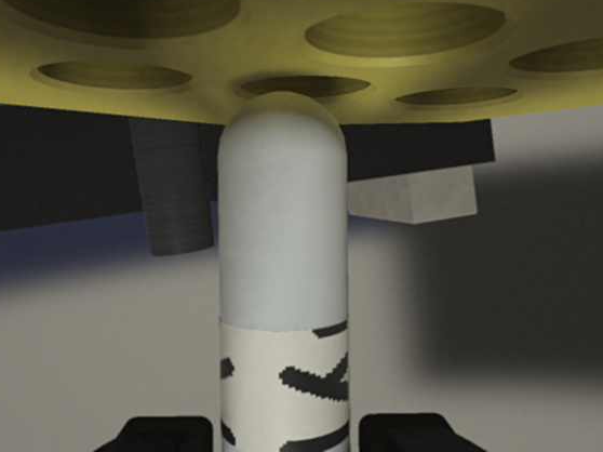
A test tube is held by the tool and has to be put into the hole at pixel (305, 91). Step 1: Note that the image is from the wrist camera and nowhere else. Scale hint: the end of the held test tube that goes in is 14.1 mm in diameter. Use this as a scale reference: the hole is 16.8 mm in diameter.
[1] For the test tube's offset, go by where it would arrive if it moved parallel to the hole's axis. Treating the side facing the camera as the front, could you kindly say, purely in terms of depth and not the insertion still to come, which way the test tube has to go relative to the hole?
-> Toward the back
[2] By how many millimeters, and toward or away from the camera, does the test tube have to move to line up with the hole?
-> 9.5 mm away from the camera.
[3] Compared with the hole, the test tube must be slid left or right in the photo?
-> Right
